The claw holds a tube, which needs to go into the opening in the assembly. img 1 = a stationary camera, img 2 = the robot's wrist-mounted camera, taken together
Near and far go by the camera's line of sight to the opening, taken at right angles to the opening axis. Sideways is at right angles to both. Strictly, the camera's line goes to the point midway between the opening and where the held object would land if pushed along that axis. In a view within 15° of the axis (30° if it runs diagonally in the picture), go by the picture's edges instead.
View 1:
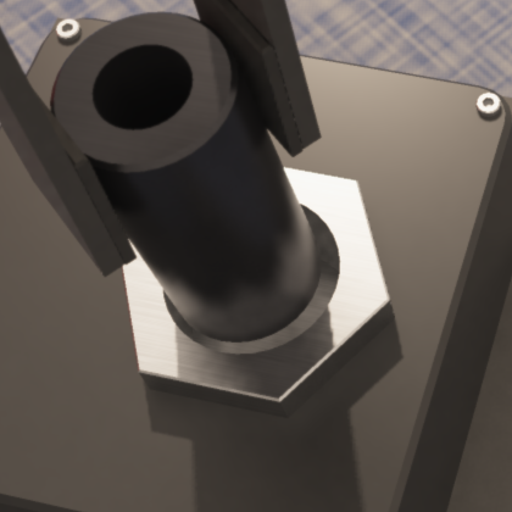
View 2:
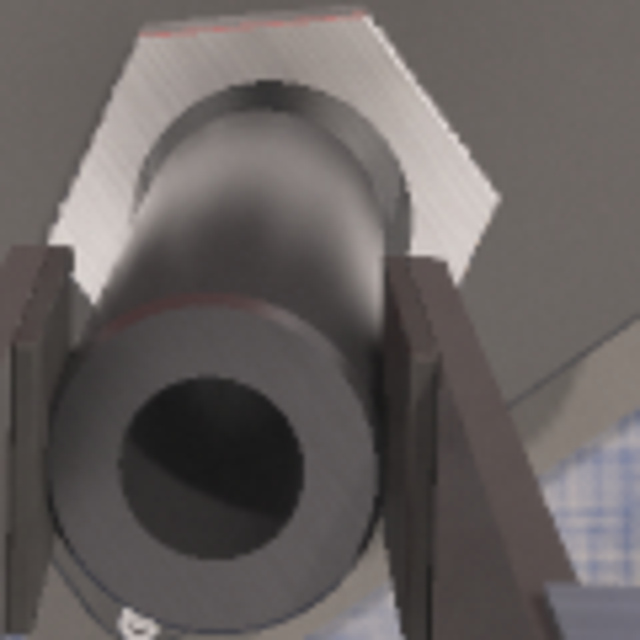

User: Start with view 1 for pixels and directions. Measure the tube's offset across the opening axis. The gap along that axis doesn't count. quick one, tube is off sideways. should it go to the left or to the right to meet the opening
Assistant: to the right
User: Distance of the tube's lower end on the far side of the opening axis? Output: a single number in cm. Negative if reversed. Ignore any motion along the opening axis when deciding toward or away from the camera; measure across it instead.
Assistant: -0.06
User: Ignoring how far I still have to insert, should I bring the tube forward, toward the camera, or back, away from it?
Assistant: I should bring it back.
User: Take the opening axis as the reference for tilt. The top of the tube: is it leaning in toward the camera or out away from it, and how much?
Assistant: In toward the camera, 2 degrees
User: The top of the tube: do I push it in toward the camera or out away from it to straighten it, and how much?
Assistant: Out away from the camera, 2 degrees
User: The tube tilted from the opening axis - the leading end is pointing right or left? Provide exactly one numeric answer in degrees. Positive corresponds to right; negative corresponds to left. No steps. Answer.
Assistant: 2
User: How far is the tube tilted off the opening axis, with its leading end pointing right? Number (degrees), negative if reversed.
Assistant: 2
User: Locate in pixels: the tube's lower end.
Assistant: (246, 272)
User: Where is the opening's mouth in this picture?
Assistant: (251, 271)
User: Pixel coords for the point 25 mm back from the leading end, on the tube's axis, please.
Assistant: (212, 211)
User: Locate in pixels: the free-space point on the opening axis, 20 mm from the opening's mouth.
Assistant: (228, 220)
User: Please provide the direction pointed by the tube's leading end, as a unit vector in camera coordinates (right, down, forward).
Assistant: [0.05, 0.50, 0.86]
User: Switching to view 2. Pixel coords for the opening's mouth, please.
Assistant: (271, 221)
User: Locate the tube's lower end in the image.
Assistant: (263, 228)
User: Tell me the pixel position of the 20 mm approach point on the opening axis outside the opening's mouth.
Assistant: (269, 271)
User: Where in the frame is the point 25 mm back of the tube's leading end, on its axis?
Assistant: (247, 299)
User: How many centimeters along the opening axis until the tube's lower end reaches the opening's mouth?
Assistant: 0.18 cm
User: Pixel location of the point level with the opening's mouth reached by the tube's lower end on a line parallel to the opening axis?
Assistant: (263, 224)
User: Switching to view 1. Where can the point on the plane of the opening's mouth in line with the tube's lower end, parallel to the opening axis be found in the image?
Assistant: (248, 276)
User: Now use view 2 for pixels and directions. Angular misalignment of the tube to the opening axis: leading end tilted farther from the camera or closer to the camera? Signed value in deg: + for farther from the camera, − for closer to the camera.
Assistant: -1
